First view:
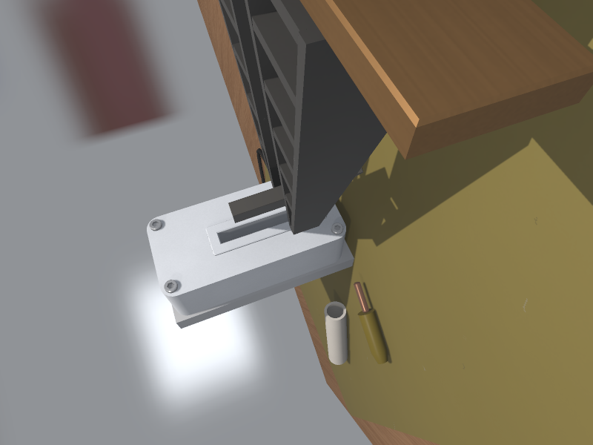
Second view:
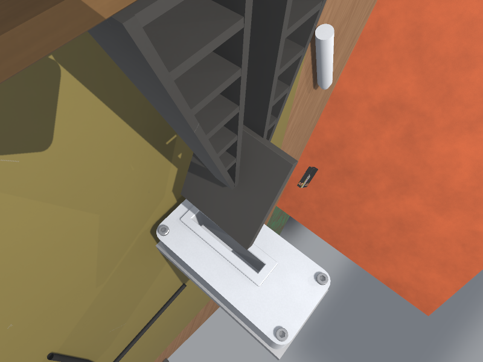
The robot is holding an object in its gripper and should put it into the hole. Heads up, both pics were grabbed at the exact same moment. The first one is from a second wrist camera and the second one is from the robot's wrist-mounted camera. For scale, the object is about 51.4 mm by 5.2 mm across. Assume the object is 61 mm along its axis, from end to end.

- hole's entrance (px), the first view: (266, 222)
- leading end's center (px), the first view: (281, 202)
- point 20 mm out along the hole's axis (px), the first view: (263, 201)
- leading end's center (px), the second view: (215, 219)
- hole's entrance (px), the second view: (227, 240)
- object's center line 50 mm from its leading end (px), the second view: (244, 150)
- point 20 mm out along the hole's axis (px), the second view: (225, 227)
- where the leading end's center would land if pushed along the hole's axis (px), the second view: (217, 230)
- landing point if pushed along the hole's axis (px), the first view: (282, 218)
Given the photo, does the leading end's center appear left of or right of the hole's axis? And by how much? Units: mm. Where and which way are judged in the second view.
left, 5 mm
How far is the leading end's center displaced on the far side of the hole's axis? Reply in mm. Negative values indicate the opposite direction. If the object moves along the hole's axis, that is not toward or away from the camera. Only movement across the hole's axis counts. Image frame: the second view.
8
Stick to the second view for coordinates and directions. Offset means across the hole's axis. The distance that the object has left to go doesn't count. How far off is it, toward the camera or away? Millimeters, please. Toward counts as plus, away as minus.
-8 mm
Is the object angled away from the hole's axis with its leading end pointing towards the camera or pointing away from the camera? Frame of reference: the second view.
towards
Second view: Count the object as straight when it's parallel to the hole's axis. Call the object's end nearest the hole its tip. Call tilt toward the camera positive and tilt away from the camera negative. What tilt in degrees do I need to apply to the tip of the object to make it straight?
-17°
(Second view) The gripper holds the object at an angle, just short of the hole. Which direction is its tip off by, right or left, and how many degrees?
Left, 24 degrees
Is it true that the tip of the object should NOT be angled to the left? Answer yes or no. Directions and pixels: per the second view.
yes
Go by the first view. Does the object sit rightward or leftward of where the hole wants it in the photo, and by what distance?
Rightward, 9 mm
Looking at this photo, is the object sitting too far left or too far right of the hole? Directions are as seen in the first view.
It's sitting too far right.
